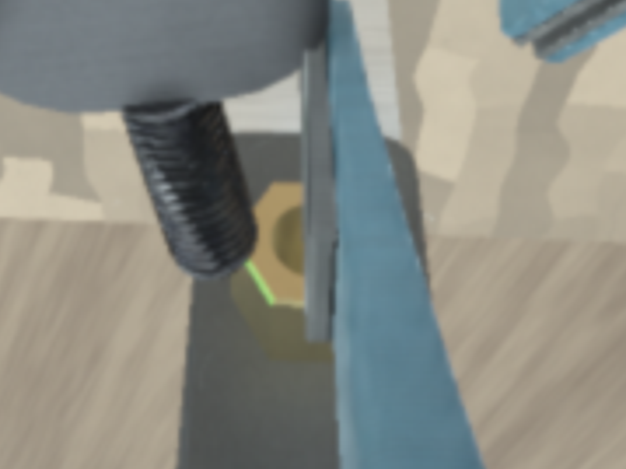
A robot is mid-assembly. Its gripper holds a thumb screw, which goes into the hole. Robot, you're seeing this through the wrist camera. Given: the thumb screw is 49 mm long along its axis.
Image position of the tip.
(215, 241)

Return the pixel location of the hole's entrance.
(314, 239)

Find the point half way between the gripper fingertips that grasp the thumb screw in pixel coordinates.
(143, 25)

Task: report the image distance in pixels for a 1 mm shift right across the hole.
8.4

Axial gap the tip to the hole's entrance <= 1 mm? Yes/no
no

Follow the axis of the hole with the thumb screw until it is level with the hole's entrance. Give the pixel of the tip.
(215, 301)

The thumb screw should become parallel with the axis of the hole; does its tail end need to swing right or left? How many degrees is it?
11° right

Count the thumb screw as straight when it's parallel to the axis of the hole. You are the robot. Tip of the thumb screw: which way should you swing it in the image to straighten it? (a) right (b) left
b

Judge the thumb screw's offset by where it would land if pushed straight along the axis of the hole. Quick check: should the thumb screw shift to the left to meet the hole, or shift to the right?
It should shift to the right.

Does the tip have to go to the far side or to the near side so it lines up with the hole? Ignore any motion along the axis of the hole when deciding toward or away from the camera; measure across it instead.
far side

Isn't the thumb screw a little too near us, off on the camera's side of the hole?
Yes

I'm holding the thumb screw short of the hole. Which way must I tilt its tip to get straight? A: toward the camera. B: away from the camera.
A

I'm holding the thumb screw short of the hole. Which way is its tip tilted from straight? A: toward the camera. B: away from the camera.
B
